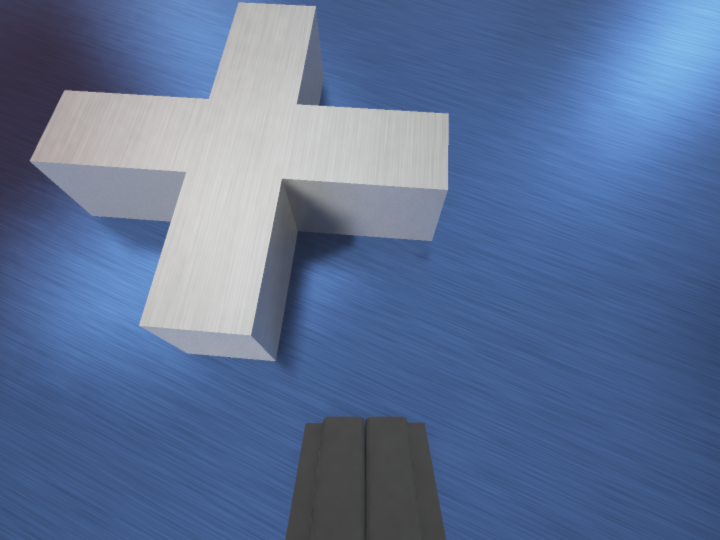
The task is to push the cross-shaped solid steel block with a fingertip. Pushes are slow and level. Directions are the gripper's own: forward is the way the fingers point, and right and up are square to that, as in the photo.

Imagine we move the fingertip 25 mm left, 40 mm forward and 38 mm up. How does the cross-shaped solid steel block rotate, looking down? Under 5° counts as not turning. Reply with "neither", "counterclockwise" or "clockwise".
clockwise
